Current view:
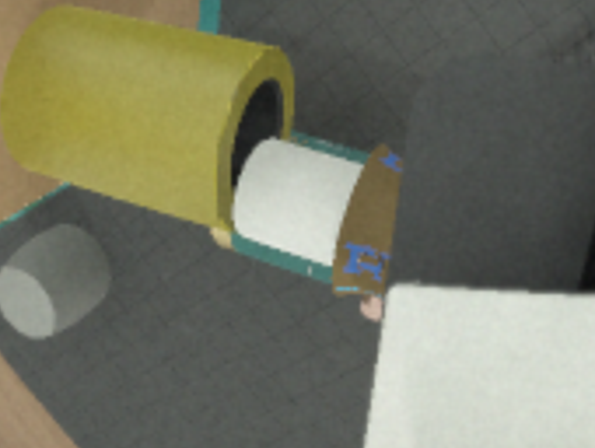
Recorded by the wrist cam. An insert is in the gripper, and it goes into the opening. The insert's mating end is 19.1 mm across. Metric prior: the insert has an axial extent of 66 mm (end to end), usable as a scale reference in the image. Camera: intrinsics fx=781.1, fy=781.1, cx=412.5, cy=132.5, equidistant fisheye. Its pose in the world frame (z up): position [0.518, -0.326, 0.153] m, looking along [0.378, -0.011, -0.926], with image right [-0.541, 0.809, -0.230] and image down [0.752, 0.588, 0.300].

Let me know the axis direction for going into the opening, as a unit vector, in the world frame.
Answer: [0.41, -0.91, 0.00]
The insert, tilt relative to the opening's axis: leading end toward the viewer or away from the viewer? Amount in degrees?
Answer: 1° away
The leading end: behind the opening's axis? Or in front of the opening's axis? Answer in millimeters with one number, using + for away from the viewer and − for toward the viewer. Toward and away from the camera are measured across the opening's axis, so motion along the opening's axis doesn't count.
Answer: 2
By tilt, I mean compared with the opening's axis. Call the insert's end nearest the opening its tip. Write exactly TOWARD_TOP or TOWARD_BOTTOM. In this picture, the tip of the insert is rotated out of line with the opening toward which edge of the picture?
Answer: TOWARD_TOP
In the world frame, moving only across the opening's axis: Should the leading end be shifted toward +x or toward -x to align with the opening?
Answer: -x
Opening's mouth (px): (258, 141)
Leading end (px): (256, 186)
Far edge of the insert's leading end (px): (272, 189)
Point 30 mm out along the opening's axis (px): (416, 179)
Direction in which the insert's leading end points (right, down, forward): [-0.95, -0.27, 0.19]
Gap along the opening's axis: 1 mm
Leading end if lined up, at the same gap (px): (264, 142)
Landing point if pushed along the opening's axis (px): (250, 185)
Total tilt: 3°
